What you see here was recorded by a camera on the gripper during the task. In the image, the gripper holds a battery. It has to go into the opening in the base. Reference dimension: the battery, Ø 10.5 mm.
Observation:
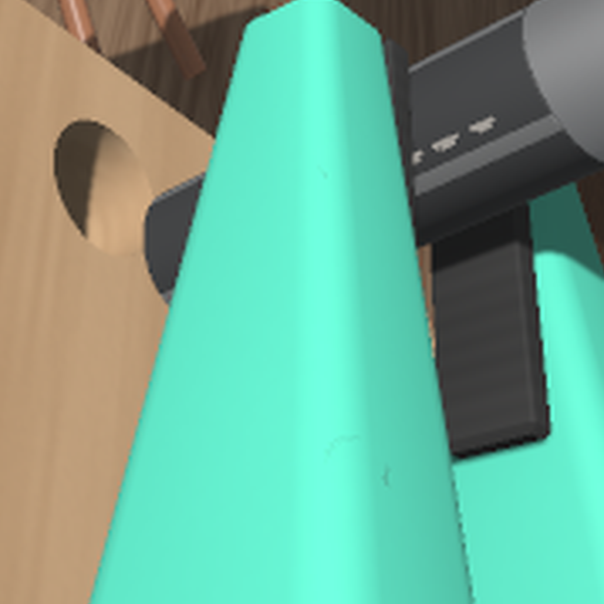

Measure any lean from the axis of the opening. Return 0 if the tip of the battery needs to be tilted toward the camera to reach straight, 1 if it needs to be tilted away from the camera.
0
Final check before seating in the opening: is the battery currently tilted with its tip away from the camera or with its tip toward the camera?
It is tilted with its tip 3° away from the camera.
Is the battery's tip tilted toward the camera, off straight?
No.
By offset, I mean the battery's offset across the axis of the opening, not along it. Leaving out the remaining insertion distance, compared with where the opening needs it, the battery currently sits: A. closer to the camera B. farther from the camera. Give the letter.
A
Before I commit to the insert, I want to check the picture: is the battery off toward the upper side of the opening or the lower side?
It's off toward the lower side in the picture.
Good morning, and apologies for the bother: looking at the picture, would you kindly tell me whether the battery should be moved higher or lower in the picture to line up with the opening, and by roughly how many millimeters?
Higher, by 8 mm
